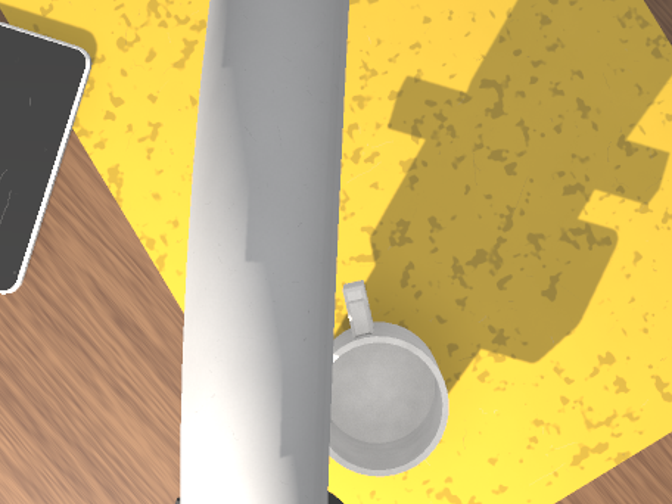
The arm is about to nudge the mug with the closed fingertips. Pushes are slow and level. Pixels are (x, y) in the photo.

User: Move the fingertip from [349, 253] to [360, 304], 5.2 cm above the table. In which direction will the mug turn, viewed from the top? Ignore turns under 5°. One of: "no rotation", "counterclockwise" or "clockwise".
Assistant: no rotation
